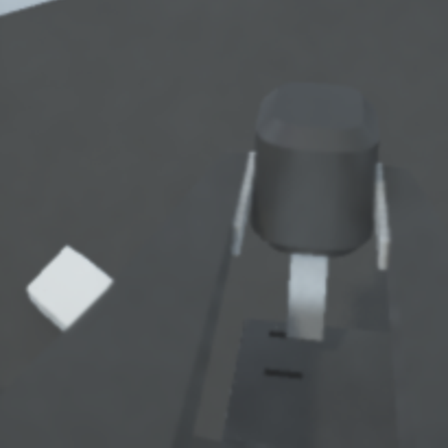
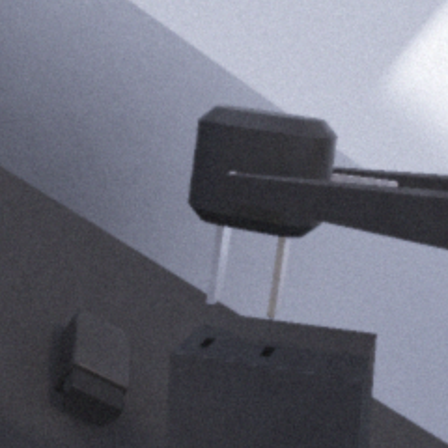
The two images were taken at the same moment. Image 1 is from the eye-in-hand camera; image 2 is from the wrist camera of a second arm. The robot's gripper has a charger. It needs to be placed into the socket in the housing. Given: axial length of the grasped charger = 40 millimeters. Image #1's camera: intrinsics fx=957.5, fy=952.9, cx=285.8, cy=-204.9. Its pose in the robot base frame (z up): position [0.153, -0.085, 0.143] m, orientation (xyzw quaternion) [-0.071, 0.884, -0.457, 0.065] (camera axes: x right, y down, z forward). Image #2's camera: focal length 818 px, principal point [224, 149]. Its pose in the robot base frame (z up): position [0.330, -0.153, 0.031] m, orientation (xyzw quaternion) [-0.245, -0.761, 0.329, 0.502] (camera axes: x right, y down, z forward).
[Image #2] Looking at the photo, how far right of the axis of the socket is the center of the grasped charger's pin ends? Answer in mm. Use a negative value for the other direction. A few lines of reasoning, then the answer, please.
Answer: Leading end at [243, 308], socket at [237, 347]
Gap along the axis ≈ 7.2 mm
Pushed straight in, it lands at [241, 342]
Its miss has a component of 3.7 px right
Scale that way ≈ 4.93 px/mm
Offset = 3.7 / 4.93 = 0.8 mm
Answer: +0.8
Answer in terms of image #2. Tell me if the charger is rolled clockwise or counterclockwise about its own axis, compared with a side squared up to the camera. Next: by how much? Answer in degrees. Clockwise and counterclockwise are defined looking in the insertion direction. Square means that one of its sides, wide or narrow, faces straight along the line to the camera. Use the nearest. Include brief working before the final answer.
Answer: Across its leading end, its midline runs from [210, 301] to [277, 315]
Square to the camera, that would run from [208, 303] to [277, 313]
So it's rolled about 11° clockwise
Answer: 11° clockwise
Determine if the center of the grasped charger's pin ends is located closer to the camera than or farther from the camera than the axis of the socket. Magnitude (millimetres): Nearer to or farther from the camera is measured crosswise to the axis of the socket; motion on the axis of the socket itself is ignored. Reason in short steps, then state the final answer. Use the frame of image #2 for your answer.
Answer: Image #2: leading end at [243, 308], socket at [237, 347]
Image #1: leading end at [305, 316], socket at [285, 353]
Let g be the gap along the axis, d the offset away from image #2's camera, and s the offset to the right in image #2
s ≈ 0.8 mm
In image #2 it looks 7.8 mm out along the axis: 0.95 g + 0.3 d = 7.8
In image #1 it looks 3.3 mm across the axis (right is positive): 0.98 d + 0.21 s = 3.3
Solving: g = 7.2 mm, d = 3.2 mm
Answer: 3.2 mm farther
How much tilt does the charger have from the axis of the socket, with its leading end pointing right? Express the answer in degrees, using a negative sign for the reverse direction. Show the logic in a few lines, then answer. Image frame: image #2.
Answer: Leading end at [243, 308]
30 mm back along its center line: [263, 163]
If it were straight, that would be at [252, 162]
The difference has a component of 11.1 px right
At about 4.97 px/mm, that's 11.1 / 4.97 = 2.2 mm
Its back end leans asin(2.2 / 30) = 4° that way, so its leading end points left
Answer: -4
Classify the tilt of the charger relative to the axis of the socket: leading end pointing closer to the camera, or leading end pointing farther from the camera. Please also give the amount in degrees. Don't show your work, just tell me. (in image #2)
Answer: 1° farther
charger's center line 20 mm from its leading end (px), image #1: [312, 211]
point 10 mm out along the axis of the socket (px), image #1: [289, 299]
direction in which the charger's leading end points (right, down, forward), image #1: [-0.06, 1.00, 0.06]
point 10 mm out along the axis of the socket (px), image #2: [240, 298]
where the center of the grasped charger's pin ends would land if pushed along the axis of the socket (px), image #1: [303, 355]
